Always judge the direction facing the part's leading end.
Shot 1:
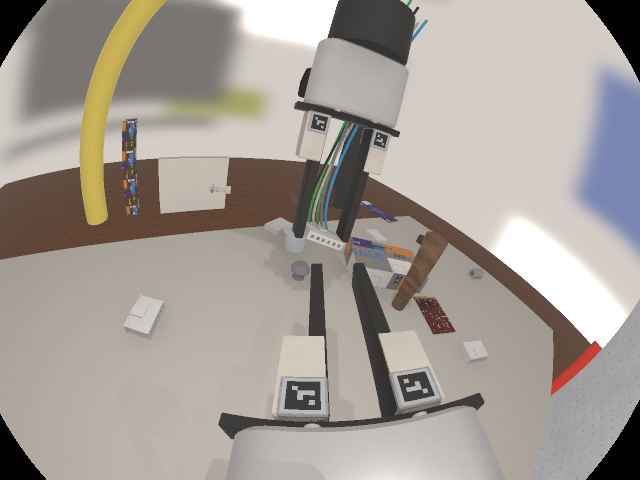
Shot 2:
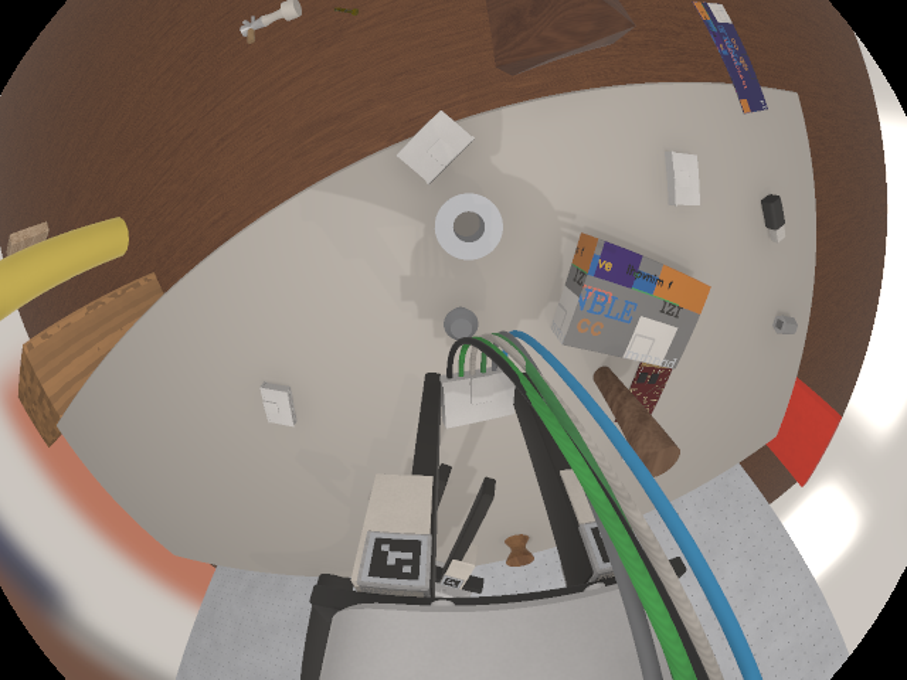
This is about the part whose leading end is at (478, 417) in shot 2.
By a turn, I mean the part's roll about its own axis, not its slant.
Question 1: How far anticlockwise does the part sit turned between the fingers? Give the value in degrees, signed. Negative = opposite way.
-16
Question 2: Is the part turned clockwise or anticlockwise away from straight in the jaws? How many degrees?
clockwise, 16 degrees
